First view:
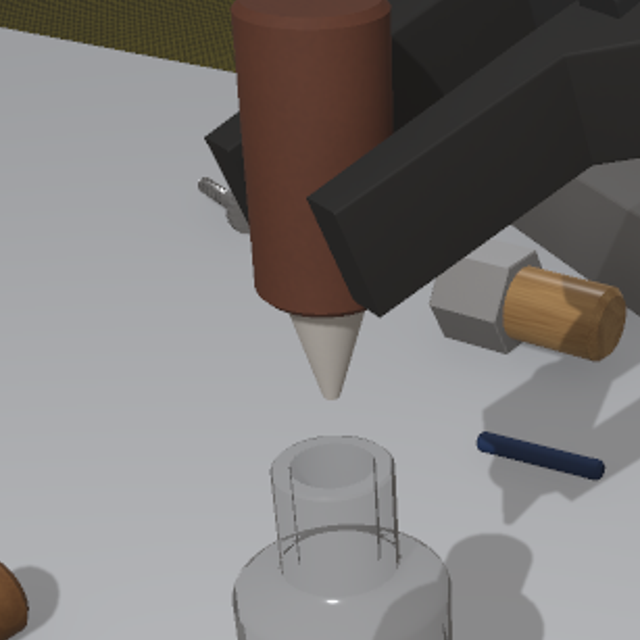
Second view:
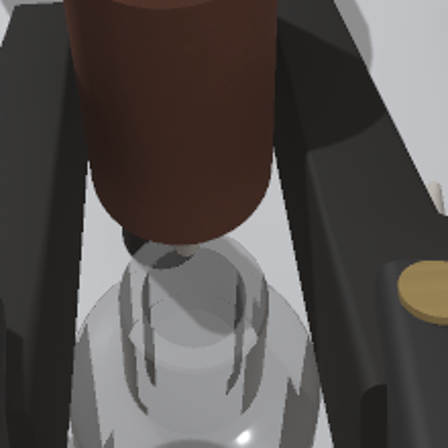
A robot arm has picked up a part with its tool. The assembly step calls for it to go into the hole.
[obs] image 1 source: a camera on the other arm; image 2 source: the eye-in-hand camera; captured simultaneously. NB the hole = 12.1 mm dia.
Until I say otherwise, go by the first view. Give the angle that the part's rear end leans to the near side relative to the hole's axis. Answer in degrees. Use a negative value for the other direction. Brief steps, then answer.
Tip at (331, 395)
30 mm back along its center line: (320, 181)
If it were straight, that would be at (315, 179)
The difference has a component of 2.2 px to the near side
At about 2.88 px/mm, that's 2.2 / 2.88 = 0.8 mm
Its rear end leans asin(0.8 / 30) = 2° that way, so its tip points to the far side
=> 2
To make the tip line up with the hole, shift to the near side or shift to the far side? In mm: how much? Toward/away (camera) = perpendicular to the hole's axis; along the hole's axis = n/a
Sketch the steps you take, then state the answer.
The first view: tip at (331, 395), hole at (332, 465)
The second view: tip at (186, 246), hole at (193, 295)
Let g be the gap along the axis, d the offset away from the first view's camera, and s the offset to the right in the first view
s ≈ 0.6 mm
In the first view it looks 9.4 mm out along the axis: 0.85 g + 0.52 d = 9.4
In the second view it looks -0.8 mm across the axis (right is positive): 0.9 d - 0.45 s = -0.8
Solving: g = 11.4 mm, d = -0.6 mm
=> far side, 0.6 mm
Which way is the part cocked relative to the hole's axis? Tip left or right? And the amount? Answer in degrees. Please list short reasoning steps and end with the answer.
Tip at (331, 395)
30 mm back along its center line: (320, 181)
If it were straight, that would be at (315, 179)
The difference has a component of 5.1 px right
At about 8.21 px/mm, that's 5.1 / 8.21 = 0.6 mm
Its rear end leans asin(0.6 / 30) = 1° that way, so its tip points left
=> left, 1°
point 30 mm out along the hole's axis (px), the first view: (316, 264)
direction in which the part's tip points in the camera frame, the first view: [-0.01, 0.80, 0.60]
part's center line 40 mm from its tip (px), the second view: (171, 6)
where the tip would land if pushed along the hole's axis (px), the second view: (186, 297)
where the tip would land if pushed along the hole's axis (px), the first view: (337, 467)
